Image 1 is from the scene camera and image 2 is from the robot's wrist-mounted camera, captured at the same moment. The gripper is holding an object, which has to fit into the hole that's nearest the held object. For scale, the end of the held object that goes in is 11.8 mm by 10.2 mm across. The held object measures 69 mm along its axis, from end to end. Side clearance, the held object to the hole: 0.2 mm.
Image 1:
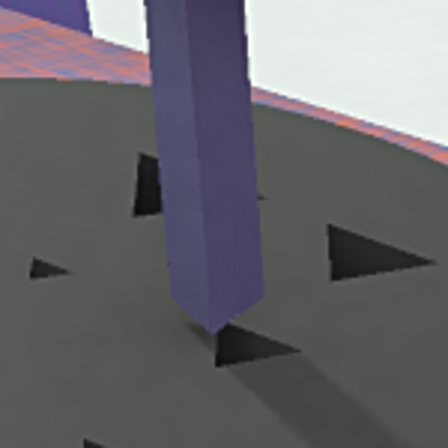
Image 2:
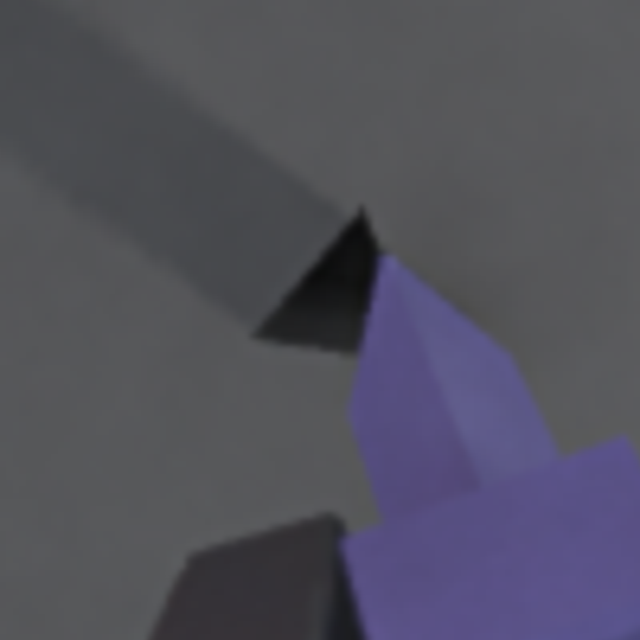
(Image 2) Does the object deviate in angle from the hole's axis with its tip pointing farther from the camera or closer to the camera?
Farther
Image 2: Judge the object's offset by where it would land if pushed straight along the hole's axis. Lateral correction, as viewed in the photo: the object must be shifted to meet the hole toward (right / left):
Left
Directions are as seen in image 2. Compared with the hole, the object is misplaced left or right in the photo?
Right
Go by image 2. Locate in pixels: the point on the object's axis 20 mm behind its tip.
[454, 437]
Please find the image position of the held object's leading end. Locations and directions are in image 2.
[413, 338]
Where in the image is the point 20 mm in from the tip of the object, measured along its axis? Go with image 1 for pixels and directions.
[204, 164]
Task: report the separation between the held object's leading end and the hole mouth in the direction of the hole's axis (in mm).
2.9
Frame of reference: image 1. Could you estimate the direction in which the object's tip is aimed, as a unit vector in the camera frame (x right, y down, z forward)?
[-0.02, 0.86, 0.51]
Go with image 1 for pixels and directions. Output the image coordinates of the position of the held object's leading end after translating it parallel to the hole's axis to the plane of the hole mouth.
[214, 330]
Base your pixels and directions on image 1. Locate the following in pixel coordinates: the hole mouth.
[245, 345]
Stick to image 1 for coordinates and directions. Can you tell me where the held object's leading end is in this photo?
[216, 310]
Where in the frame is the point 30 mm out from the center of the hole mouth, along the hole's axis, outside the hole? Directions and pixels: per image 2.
[317, 474]
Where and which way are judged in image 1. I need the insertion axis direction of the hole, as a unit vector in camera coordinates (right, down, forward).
[-0.18, 0.84, 0.50]
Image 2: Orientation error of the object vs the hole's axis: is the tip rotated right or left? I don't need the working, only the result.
Left
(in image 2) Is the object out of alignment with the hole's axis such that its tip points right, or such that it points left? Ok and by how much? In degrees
9 degrees left
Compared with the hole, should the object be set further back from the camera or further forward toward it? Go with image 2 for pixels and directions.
Further forward
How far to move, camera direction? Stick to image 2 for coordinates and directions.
0.8 mm toward the camera.
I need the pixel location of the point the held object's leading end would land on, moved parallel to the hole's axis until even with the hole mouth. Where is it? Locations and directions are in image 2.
[415, 324]
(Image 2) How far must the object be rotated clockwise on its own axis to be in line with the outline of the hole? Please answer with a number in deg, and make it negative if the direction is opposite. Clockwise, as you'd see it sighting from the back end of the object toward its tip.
27
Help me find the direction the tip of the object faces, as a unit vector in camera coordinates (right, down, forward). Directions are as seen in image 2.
[-0.22, -0.22, 0.95]
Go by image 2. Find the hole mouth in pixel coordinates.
[346, 304]
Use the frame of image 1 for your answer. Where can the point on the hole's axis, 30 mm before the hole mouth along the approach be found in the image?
[271, 127]
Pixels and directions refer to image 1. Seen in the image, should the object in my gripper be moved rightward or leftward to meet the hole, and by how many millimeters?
Rightward, 4.1 mm
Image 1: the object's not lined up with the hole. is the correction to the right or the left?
to the right
